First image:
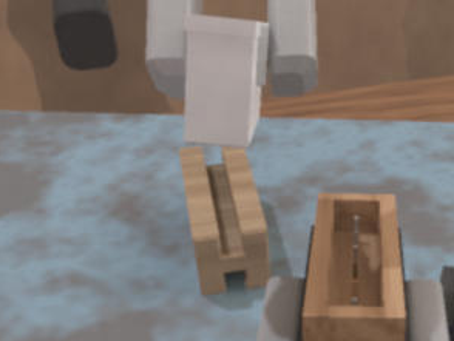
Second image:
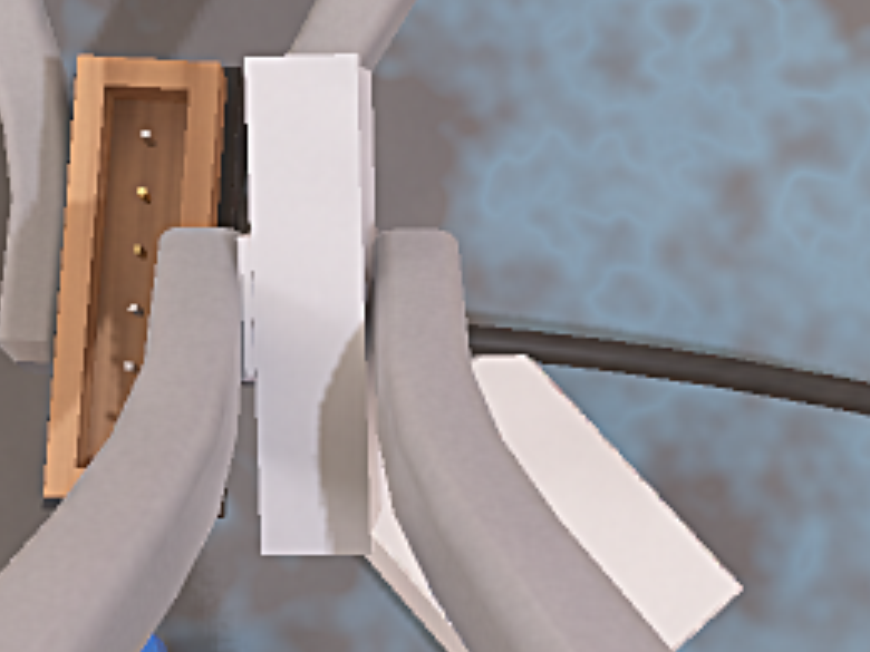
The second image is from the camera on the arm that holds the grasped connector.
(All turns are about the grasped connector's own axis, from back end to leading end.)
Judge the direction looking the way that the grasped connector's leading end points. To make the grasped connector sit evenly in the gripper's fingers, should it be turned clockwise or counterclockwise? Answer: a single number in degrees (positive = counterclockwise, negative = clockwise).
-2.4

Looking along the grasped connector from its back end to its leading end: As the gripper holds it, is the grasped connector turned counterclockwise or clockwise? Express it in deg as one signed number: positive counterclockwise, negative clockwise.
2.4

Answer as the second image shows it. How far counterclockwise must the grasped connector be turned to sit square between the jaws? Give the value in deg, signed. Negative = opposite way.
-2.4
